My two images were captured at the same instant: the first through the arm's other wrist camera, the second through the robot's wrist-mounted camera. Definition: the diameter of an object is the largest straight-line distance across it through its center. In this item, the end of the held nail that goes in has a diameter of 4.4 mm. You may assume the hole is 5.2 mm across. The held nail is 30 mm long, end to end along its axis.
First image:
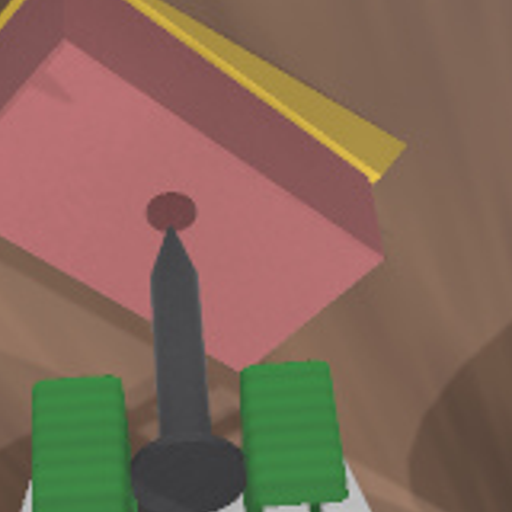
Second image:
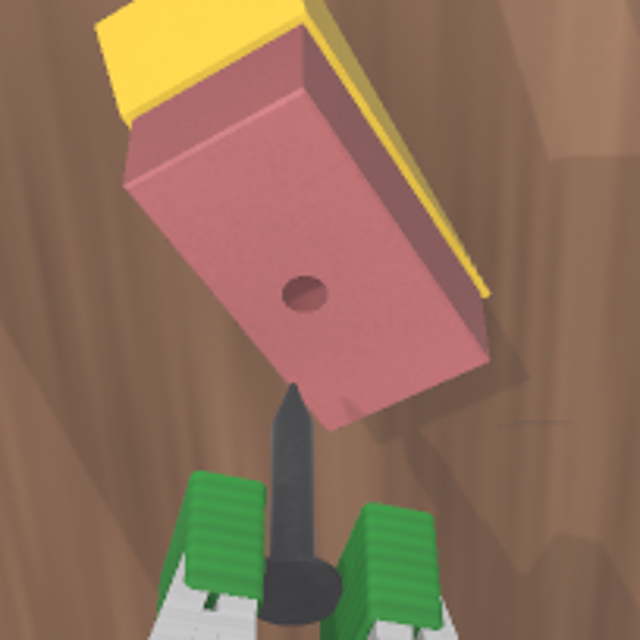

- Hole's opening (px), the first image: (171, 212)
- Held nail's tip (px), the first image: (170, 228)
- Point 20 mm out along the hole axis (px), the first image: (181, 361)
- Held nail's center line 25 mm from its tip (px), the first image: (185, 435)
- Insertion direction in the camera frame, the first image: [-0.06, -0.82, 0.56]
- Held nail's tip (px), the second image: (293, 384)
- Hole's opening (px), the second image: (304, 294)
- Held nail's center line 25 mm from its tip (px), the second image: (292, 556)
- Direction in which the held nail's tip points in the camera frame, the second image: [-0.01, -0.72, 0.69]
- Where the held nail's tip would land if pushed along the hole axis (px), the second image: (293, 333)
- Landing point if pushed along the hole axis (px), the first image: (166, 166)

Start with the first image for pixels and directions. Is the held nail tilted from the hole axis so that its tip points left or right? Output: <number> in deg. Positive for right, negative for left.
0

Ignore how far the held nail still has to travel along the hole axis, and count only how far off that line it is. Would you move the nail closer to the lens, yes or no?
No

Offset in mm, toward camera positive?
5.7 mm

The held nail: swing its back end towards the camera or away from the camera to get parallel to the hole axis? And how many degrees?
0°

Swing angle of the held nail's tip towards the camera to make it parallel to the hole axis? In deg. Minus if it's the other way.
0

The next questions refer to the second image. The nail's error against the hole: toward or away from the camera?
Away

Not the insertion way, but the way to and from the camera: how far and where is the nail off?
5.5 mm too far from the camera
